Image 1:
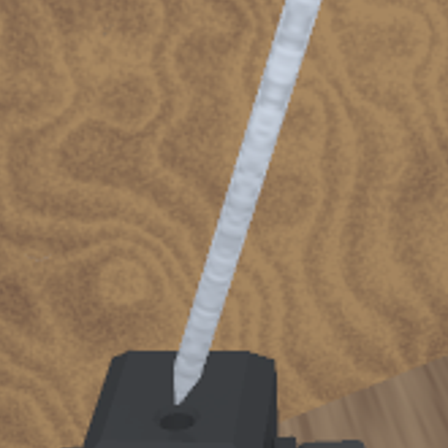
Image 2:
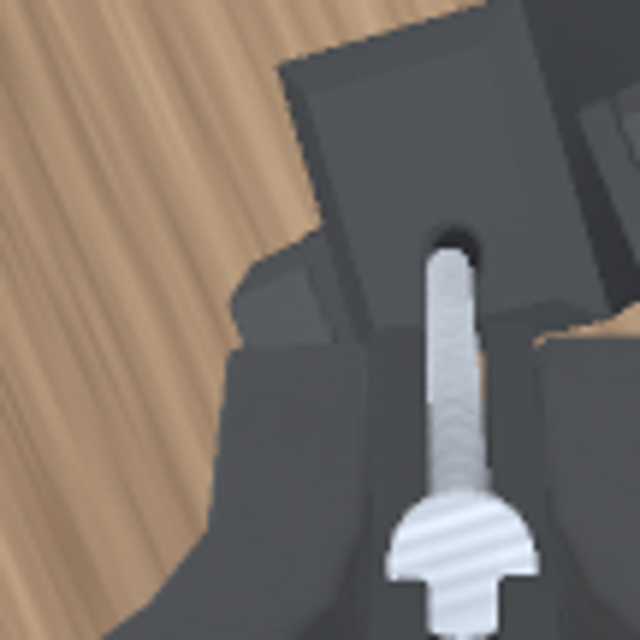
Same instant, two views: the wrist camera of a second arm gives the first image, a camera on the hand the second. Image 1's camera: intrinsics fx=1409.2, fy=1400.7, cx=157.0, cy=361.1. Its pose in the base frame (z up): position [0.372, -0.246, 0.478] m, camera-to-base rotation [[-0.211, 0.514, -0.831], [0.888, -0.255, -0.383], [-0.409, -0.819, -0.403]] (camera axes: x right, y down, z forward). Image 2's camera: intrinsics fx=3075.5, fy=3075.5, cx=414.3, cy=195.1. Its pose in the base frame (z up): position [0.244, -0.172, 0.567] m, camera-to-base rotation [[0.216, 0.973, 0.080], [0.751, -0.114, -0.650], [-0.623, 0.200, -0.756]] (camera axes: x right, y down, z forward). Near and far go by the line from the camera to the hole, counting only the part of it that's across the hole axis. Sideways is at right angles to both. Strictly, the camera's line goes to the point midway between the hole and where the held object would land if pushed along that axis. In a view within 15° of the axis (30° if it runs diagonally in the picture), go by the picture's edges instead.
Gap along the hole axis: 1 mm
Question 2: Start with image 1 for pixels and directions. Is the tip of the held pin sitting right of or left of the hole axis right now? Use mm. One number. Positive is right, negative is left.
0
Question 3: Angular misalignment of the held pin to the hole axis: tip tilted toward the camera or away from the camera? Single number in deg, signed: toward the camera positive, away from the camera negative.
-7.8
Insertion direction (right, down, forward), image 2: [0.32, -0.15, 0.93]
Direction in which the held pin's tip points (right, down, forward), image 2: [0.00, -0.14, 0.99]
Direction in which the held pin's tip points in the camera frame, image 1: [-0.23, 0.77, 0.60]
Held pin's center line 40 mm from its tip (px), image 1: (299, 12)
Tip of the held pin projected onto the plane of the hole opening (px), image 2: (455, 255)
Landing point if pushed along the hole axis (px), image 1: (178, 416)
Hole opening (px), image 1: (176, 417)
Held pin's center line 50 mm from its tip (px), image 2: (456, 429)
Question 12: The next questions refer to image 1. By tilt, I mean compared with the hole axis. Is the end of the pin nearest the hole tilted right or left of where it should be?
left
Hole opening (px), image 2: (453, 256)
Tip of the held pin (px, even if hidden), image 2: (448, 259)
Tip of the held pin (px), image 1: (177, 403)
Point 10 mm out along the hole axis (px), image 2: (401, 284)
